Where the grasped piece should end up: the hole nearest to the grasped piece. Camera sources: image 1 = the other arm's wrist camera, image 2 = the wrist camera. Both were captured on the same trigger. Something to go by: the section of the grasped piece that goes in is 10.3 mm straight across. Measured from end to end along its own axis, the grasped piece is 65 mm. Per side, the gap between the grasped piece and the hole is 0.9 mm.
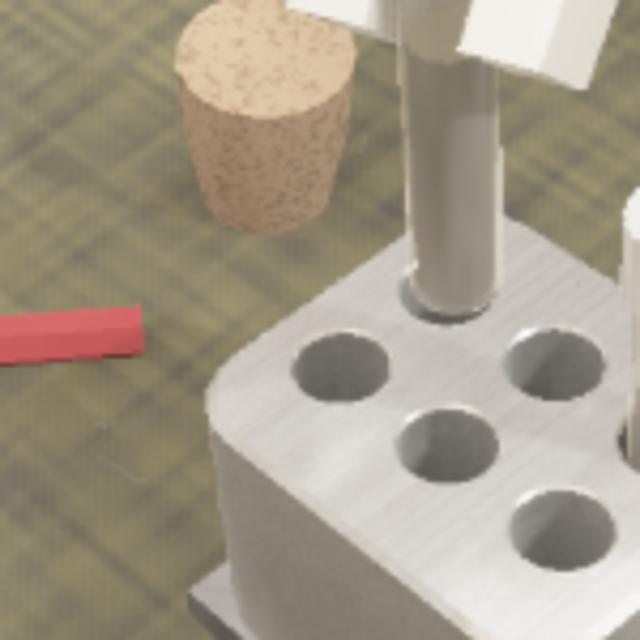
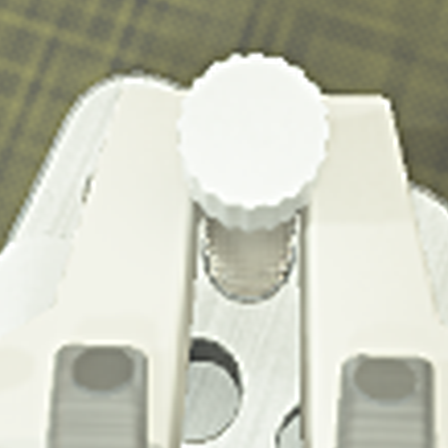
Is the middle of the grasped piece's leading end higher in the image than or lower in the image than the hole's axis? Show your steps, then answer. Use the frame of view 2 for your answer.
Tip at (248, 253), hole at (248, 253)
Gap along the axis ≈ 23.3 mm
Pushed straight in, it lands at (247, 280)
Its miss has a component of 27.3 px down in the image
Scale that way ≈ 7.74 px/mm
Offset = 27.3 / 7.74 = 3.5 mm
=> lower
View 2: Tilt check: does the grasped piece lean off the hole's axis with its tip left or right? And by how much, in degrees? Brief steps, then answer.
Tip at (248, 253)
50 mm back along its center line: (251, 167)
If it were straight, that would be at (252, 167)
The difference has a component of 0.1 px left
At about 10.72 px/mm, that's 0.1 / 10.72 = 0.0 mm
Its rear end leans asin(0.0 / 50) = 0° that way
=> 0°
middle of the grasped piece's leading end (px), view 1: (455, 285)
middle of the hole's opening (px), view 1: (447, 443)
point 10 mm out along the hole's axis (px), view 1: (445, 386)
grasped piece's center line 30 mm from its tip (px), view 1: (449, 81)
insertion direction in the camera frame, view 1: [0.12, 0.69, 0.71]
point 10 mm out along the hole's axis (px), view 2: (249, 241)
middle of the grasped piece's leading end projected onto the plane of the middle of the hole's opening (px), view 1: (460, 423)
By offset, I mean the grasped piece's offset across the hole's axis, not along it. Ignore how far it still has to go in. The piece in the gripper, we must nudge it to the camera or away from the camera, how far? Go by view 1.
To the camera, 3.2 mm.
